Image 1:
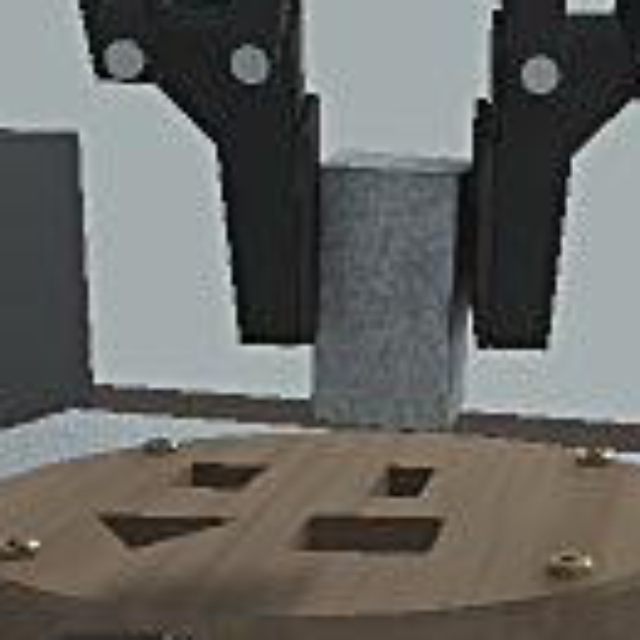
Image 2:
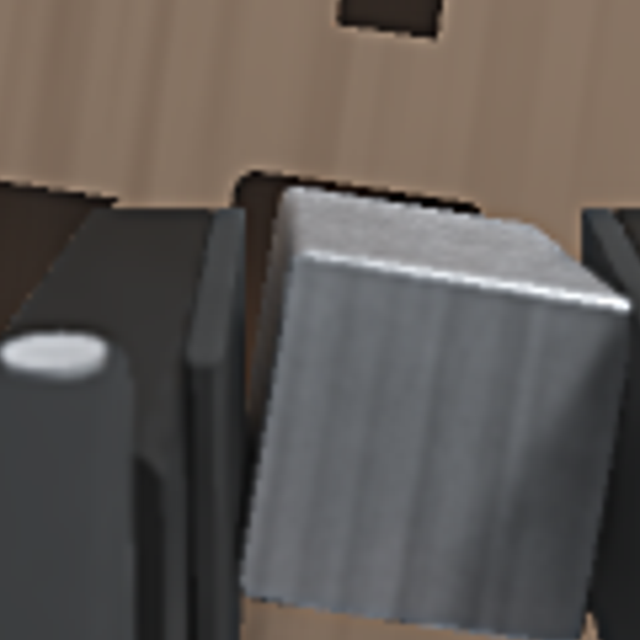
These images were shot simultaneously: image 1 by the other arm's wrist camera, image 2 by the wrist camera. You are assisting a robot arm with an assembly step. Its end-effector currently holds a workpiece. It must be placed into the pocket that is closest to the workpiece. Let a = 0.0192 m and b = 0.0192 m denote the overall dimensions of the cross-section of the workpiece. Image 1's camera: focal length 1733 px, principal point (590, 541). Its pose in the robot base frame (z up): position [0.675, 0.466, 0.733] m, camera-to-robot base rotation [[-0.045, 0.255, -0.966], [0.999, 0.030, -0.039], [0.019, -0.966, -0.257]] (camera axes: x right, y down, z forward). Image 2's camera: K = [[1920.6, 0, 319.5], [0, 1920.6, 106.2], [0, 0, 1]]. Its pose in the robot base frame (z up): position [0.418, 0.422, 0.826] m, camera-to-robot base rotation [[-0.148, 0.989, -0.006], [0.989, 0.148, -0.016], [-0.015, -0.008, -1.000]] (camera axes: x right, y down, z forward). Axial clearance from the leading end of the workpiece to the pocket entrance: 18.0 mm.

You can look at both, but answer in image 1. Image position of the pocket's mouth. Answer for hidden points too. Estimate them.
(366, 533)
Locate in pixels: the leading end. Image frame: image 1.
(389, 411)
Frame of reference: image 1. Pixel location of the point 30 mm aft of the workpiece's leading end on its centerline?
(398, 200)
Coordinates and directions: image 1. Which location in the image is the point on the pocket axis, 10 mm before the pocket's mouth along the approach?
(365, 466)
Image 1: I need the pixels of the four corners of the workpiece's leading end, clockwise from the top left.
(337, 390), (465, 401), (446, 434), (308, 422)
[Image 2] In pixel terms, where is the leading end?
(391, 336)
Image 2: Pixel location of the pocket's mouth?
(343, 313)
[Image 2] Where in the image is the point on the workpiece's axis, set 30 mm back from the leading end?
(428, 430)
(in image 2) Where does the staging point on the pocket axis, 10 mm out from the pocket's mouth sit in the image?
(343, 326)
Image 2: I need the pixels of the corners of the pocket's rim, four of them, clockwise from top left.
(235, 167), (489, 205), (451, 460), (197, 421)
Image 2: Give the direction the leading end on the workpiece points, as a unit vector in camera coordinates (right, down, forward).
[-0.03, -0.06, 1.00]
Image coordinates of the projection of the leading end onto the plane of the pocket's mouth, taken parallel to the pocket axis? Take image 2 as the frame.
(386, 311)
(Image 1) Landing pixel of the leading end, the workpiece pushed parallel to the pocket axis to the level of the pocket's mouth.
(391, 533)
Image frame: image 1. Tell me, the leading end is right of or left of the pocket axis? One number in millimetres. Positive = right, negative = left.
3.5
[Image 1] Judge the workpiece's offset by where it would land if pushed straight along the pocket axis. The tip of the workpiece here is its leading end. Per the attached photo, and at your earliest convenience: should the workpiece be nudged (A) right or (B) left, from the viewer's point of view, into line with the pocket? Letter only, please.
B
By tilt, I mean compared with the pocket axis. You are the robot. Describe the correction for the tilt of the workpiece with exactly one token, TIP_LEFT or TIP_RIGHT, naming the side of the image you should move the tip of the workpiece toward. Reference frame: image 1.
TIP_RIGHT
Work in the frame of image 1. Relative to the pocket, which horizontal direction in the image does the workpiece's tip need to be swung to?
Right
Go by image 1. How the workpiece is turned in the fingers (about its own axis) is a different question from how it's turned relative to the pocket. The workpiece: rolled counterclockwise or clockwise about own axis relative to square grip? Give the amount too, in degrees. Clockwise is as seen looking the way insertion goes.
clockwise, 9.4°
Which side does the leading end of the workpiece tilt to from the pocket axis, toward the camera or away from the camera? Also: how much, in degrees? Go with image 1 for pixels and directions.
away, 3.8°
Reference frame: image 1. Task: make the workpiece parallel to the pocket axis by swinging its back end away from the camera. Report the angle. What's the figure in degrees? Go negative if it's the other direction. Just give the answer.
3.8
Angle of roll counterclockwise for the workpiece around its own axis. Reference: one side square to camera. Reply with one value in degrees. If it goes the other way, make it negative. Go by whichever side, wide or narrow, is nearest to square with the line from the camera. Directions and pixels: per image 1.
-9.4
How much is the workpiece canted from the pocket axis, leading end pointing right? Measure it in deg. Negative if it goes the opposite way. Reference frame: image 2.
-2.8
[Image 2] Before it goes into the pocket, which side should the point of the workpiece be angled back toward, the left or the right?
It should be angled back toward the right.
